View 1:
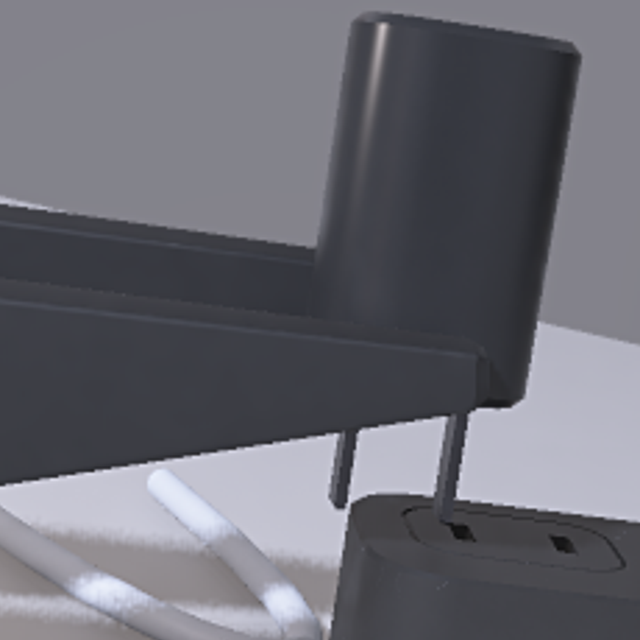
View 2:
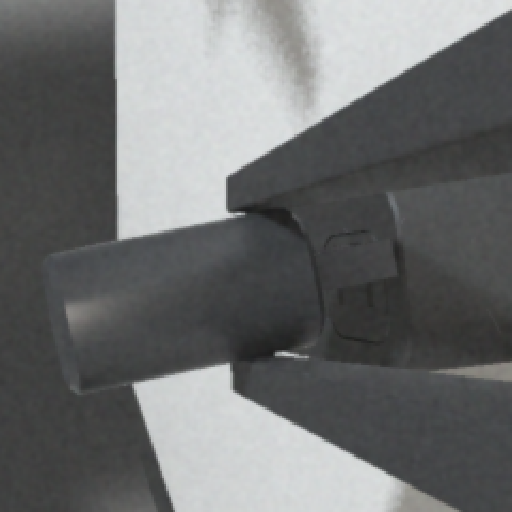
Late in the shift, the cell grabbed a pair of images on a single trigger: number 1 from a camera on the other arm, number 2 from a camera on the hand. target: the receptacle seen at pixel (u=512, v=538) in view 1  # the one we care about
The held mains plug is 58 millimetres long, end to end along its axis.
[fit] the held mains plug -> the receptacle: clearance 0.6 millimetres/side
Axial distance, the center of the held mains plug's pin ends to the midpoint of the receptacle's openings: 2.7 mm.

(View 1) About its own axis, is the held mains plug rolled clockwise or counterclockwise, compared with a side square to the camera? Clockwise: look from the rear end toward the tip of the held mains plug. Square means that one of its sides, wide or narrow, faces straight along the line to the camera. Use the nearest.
counterclockwise
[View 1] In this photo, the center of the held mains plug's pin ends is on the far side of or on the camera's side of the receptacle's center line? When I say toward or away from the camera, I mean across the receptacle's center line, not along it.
camera's side
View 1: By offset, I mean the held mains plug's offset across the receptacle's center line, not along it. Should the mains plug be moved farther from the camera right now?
Yes
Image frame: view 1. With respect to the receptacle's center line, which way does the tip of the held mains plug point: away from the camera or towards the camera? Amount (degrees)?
5 degrees towards
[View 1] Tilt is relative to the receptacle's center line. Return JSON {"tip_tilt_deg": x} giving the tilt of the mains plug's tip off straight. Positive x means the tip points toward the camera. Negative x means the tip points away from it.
{"tip_tilt_deg": 5}
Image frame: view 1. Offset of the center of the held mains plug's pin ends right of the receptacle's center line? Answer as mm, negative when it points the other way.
-15.2
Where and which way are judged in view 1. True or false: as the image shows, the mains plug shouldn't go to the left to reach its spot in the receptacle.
True
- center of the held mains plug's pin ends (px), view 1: (388, 513)
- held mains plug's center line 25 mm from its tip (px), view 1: (422, 305)
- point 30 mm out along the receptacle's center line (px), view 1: (554, 298)
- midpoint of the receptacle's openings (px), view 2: (353, 287)
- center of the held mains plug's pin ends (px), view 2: (376, 258)
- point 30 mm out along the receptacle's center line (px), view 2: (202, 304)
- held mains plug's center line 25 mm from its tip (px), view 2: (238, 286)
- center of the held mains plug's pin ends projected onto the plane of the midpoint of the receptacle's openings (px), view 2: (392, 256)
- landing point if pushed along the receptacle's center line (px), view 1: (385, 534)
